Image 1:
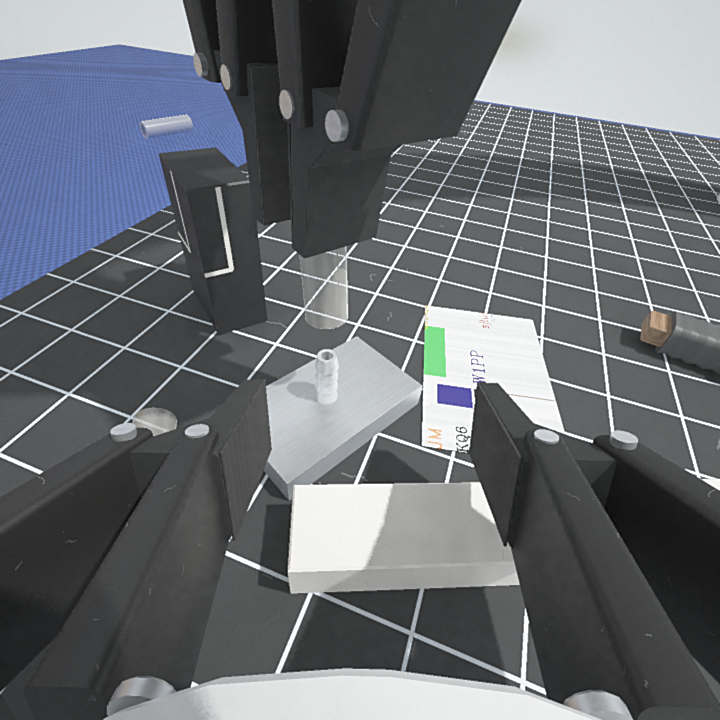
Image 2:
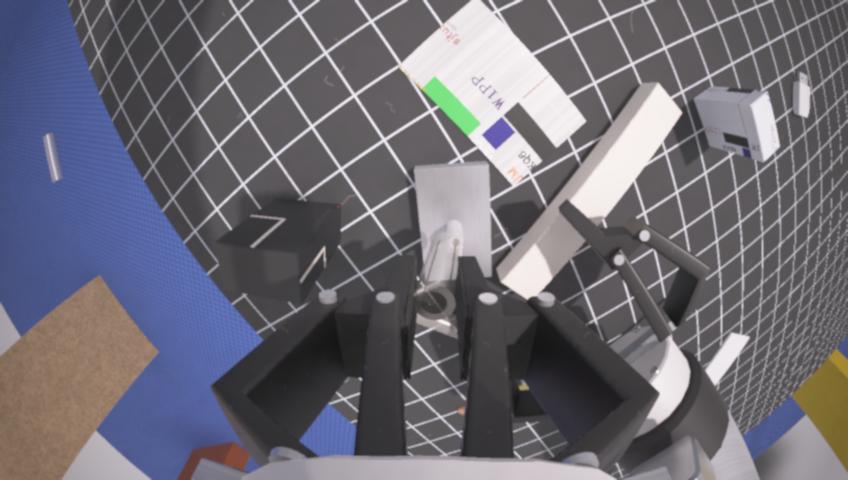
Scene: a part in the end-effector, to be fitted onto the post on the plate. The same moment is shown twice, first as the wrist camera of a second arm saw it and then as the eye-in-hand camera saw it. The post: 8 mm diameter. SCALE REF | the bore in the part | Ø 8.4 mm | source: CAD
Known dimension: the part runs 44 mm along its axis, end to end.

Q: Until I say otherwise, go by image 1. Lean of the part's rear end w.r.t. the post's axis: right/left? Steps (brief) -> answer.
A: Leading end at [326, 317]
10 mm back along its center line: [325, 289]
If it were straight, that would be at [327, 291]
The difference has a component of 2.1 px left
At about 3.33 px/mm, that's 2.1 / 3.33 = 0.6 mm
Its rear end leans asin(0.6 / 10) = 3° that way, so its leading end points right
=> left
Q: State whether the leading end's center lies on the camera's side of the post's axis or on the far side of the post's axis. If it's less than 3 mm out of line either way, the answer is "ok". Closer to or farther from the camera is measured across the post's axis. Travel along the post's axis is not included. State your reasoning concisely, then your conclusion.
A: Image 1: leading end at [326, 317], post at [326, 355]
Image 2: leading end at [446, 246], post at [455, 242]
Let g be the gap along the axis, d the offset away from image 1's camera, and s the offset to the right in image 1
s ≈ -0.2 mm
In image 1 it looks 12.0 mm out along the axis: 0.73 g + 0.69 d = 12.0
In image 2 it looks 1.2 mm out along the axis: 0.4 g - 0.64 d - 0.66 s = 1.2
Solving: g = 11.3 mm, d = 5.4 mm
=> far side
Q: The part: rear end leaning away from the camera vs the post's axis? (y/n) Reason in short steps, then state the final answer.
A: If it were straight, the part would be seen about 52° from end-on
It's seen about 57° from end-on
Its rear end leans 57 - 52 = 5° away from the camera, so its leading end points towards the camera
=> yes
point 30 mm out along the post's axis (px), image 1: [328, 276]
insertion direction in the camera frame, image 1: [-0.07, 0.72, 0.69]
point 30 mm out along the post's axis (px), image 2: [459, 273]
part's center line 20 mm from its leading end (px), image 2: [441, 268]
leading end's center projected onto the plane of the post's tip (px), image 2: [445, 236]
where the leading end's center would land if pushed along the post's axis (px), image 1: [326, 344]
